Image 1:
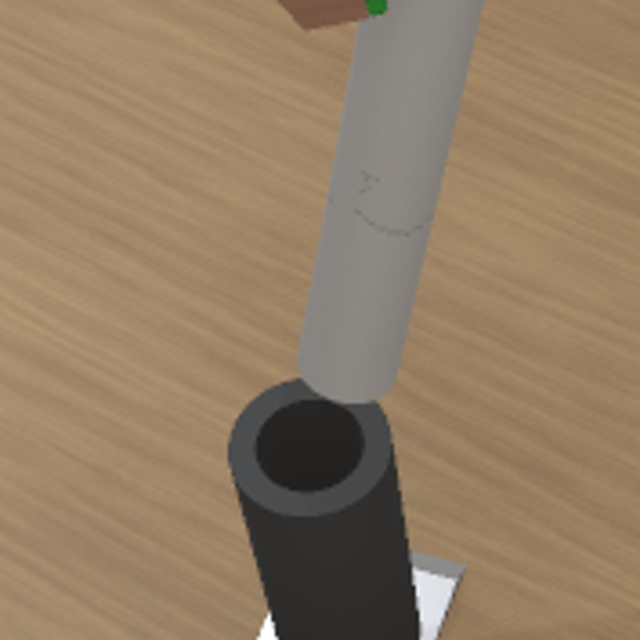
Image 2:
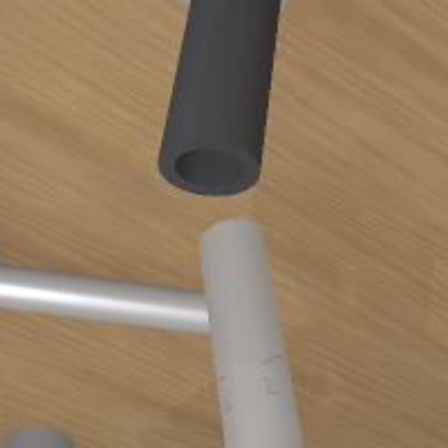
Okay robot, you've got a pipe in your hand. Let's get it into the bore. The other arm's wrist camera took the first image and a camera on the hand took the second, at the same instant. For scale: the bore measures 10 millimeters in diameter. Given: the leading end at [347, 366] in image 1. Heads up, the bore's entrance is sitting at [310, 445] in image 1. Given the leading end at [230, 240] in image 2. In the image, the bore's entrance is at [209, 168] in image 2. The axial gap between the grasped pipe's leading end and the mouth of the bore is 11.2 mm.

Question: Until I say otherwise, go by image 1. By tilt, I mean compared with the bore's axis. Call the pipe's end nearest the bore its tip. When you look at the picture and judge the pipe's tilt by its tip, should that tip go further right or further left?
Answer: The tip should go further right.
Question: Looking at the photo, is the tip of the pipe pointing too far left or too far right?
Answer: It's pointing too far left.
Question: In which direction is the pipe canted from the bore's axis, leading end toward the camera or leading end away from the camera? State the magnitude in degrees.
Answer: 7 degrees toward
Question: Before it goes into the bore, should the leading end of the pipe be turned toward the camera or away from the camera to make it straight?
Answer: away
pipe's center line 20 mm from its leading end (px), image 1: [382, 195]
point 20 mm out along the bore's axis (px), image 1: [282, 316]
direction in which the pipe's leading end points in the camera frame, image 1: [-0.22, 0.65, 0.73]
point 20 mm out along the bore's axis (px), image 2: [187, 300]
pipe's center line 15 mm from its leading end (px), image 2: [246, 337]
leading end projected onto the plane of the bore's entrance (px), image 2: [240, 169]
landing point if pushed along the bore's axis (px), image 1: [359, 435]
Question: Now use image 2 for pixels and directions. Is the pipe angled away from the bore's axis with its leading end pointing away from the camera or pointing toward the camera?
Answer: away
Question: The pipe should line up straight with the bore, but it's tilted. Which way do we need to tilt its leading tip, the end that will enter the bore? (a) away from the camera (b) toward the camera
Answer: b
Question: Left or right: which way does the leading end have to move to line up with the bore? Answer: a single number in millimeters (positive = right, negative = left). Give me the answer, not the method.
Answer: -4.5
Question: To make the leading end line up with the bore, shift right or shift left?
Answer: left
